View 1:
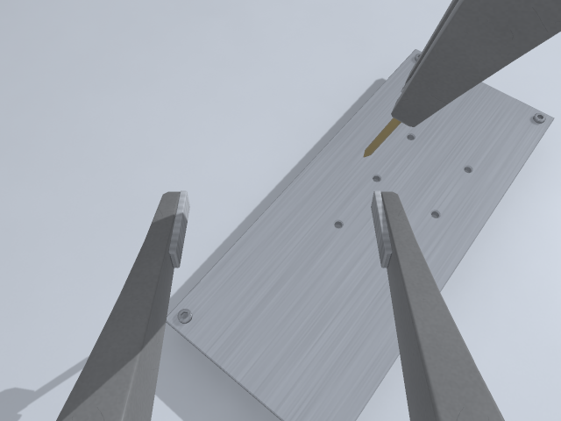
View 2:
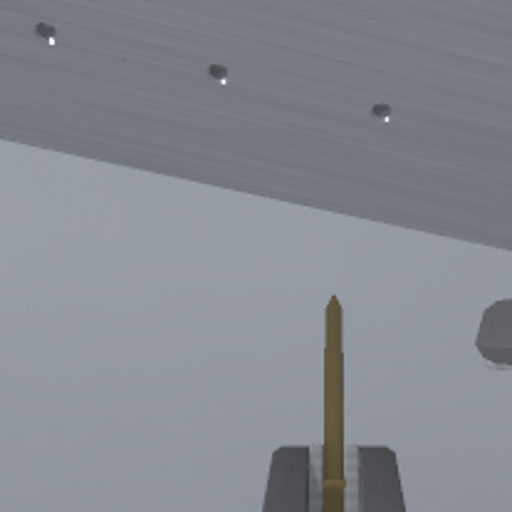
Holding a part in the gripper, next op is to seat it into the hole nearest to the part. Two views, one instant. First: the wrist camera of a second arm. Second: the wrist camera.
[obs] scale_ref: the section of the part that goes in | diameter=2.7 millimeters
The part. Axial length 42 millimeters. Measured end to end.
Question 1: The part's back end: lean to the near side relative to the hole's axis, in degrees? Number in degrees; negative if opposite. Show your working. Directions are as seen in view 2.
If it were straight, the part would be seen about 53° from end-on
It's seen about 37° from end-on
Its back end leans 53 - 37 = 16° to the near side, so its tip points to the far side
Answer: 16
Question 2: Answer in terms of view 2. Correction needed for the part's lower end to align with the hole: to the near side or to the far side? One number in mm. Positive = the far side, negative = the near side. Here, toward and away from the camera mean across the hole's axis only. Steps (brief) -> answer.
View 2: tip at (333, 295), hole at (382, 113)
View 1: tip at (363, 156), hole at (338, 224)
Let g be the gap along the axis, d the offset away from view 2's camera, and s the offset to the right in view 2
s ≈ -5.0 mm
In view 2 it looks 26.3 mm out along the axis: 0.69 g + 0.72 d + 0.01 s = 26.3
In view 1 it looks 3.5 mm across the axis (right is positive): -0.97 d - 0.24 s = 3.5
Solving: g = 40.7 mm, d = -2.4 mm
Answer: 2.4
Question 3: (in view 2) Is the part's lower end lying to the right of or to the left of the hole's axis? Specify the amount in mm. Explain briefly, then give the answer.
Tip at (333, 295), hole at (382, 113)
Gap along the axis ≈ 40.5 mm
Pushed straight in, it lands at (353, 99)
Its miss has a component of 29.7 px left
Scale that way ≈ 5.9 px/mm
Offset = 29.7 / 5.9 = 5.0 mm
Answer: left, 5.0 mm
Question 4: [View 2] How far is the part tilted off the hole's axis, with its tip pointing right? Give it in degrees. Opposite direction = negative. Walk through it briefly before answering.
Tip at (333, 295)
30 mm back along its center line: (333, 434)
If it were straight, that would be at (316, 471)
The difference has a component of 14.9 px right
At about 7.4 px/mm, that's 14.9 / 7.4 = 2.0 mm
Its back end leans asin(2.0 / 30) = 4° that way, so its tip points left
Answer: -4
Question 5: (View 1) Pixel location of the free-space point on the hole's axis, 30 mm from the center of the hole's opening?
(347, 182)
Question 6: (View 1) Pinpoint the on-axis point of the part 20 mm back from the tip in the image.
(389, 128)
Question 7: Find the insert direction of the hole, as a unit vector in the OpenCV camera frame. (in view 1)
[0.00, 0.50, 0.87]
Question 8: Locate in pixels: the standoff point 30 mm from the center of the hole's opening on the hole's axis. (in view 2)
(370, 253)
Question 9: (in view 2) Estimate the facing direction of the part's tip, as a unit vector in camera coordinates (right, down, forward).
[0.00, -0.73, 0.68]
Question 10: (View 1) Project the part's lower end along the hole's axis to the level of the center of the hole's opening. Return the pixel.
(348, 216)
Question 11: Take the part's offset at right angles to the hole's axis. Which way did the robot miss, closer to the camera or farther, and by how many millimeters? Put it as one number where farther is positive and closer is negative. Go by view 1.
+4.4 mm
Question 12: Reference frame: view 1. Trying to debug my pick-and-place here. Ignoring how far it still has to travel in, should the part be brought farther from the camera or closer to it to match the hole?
Closer
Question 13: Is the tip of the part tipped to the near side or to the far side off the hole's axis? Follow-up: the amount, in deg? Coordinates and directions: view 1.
far side, 8 degrees
